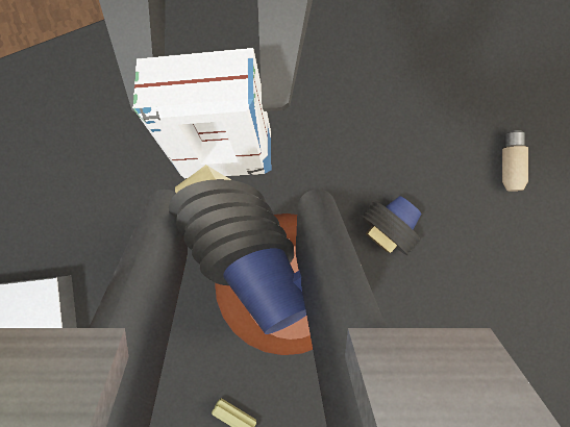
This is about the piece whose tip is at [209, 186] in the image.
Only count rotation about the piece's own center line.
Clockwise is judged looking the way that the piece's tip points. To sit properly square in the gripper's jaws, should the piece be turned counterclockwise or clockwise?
clockwise
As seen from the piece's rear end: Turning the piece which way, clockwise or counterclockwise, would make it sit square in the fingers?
clockwise
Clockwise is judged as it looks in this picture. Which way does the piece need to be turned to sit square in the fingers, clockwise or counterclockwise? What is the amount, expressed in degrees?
clockwise, 23 degrees
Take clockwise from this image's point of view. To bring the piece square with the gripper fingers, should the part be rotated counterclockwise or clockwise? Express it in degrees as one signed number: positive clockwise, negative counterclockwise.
23
